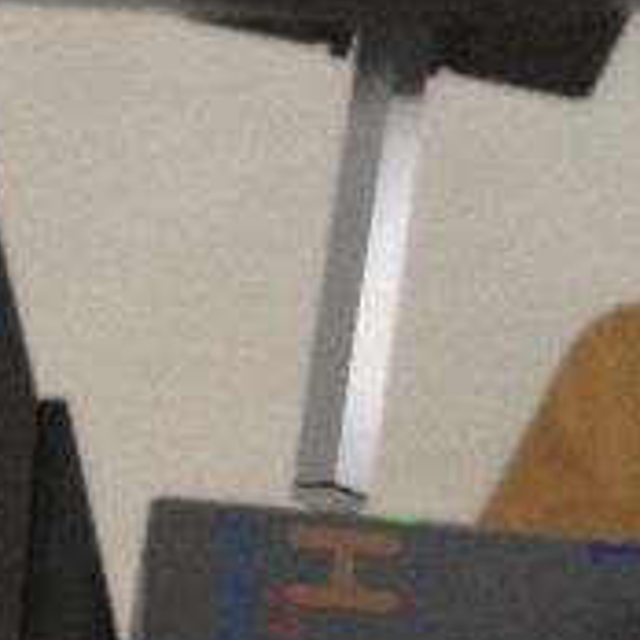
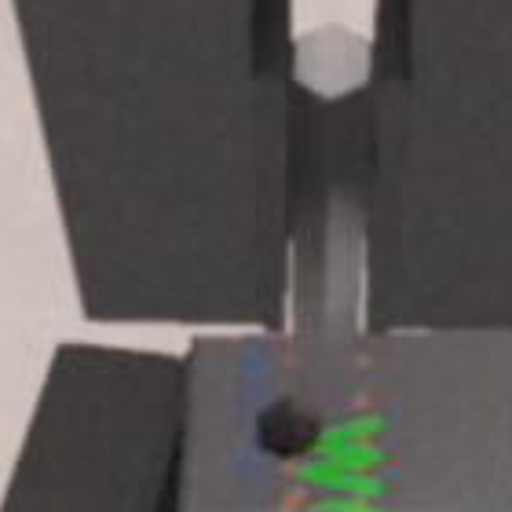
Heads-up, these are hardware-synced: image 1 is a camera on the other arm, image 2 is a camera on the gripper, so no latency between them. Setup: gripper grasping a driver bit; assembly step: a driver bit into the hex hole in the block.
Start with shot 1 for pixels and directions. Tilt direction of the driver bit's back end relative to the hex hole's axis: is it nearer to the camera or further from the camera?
nearer

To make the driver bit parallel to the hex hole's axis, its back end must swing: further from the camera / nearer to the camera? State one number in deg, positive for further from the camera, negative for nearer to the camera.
7.1

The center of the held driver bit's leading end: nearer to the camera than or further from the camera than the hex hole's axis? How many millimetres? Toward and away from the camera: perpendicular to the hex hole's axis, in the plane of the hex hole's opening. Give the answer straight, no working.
1.1 mm further

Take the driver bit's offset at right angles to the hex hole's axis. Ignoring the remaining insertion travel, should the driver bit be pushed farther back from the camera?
No.
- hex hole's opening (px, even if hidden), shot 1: [274, 558]
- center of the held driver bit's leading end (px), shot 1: [327, 500]
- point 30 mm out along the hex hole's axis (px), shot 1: [291, 148]
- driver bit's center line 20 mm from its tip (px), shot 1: [369, 212]
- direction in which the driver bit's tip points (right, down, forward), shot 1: [-0.13, 0.96, -0.24]
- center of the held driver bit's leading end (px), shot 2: [324, 389]
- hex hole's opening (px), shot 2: [286, 427]
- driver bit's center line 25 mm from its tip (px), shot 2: [327, 256]
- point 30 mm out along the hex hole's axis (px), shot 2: [246, 219]
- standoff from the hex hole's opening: 4.7 mm
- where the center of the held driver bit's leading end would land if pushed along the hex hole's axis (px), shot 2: [328, 418]
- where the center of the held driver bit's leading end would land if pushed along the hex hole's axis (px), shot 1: [325, 568]
